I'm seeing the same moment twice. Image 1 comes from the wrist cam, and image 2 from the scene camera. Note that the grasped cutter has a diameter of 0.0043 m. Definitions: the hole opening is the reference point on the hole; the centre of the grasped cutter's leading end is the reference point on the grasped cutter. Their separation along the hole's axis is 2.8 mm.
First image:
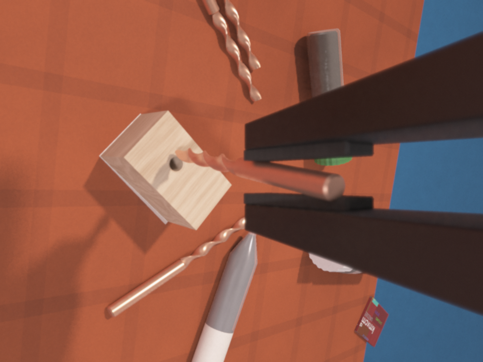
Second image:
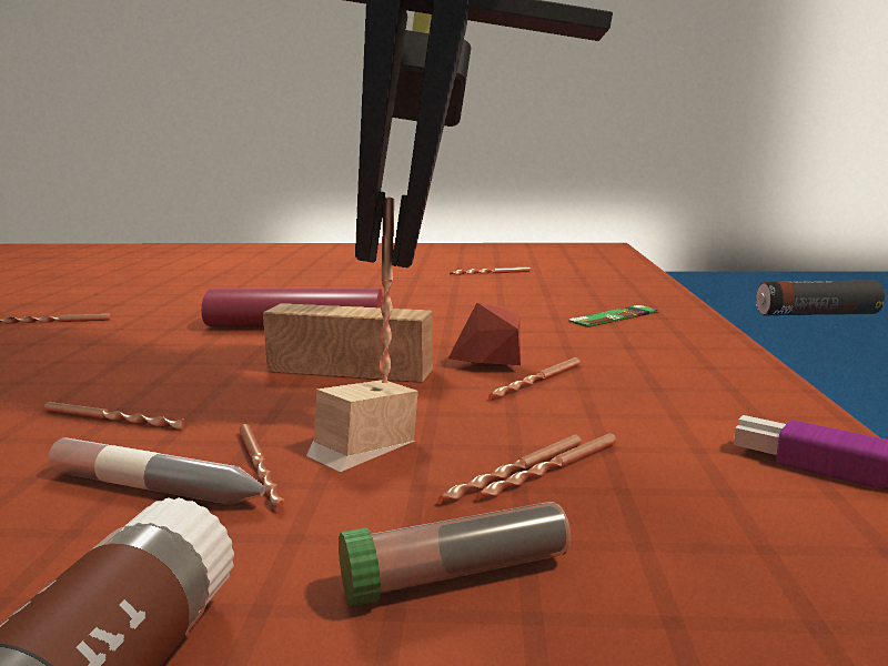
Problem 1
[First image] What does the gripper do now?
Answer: Swing the grasped cutter's back end 3.9° up in the image and 8.9° farther from the camera, pivoting on its leading end. Shift the grasped cutter 3.1 mm down in the image. Then guide it straight in.
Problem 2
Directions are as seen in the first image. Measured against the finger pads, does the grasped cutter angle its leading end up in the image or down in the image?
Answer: up
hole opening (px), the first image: (177, 164)
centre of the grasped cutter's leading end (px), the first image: (181, 153)
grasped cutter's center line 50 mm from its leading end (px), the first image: (273, 174)
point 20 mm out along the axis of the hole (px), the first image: (214, 166)
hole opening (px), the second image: (375, 389)
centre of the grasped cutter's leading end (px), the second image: (384, 382)
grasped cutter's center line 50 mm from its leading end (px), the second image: (387, 246)
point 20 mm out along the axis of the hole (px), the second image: (379, 335)
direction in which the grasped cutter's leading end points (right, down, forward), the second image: [-0.02, 1.00, 0.01]
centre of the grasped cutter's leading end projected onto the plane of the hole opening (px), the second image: (384, 390)
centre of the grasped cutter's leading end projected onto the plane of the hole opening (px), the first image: (176, 153)
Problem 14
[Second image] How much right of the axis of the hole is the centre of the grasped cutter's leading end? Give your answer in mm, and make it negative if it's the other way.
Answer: 3.1
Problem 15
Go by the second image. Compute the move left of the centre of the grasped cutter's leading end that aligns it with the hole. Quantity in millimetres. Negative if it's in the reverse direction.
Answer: 3.1
